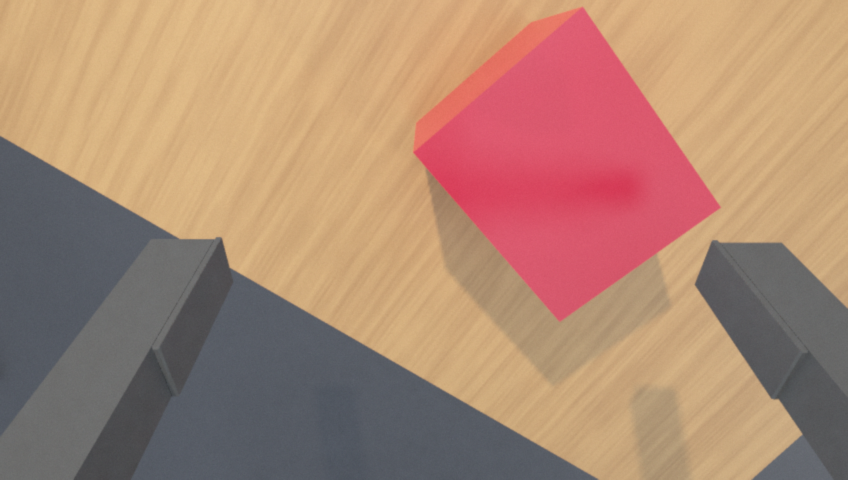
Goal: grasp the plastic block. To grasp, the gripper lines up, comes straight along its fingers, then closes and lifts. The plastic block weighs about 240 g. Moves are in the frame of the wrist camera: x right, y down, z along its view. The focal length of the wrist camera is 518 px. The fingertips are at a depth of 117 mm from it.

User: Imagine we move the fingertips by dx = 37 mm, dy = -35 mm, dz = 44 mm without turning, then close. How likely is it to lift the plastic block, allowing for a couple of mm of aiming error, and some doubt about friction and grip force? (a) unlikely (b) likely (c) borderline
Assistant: b
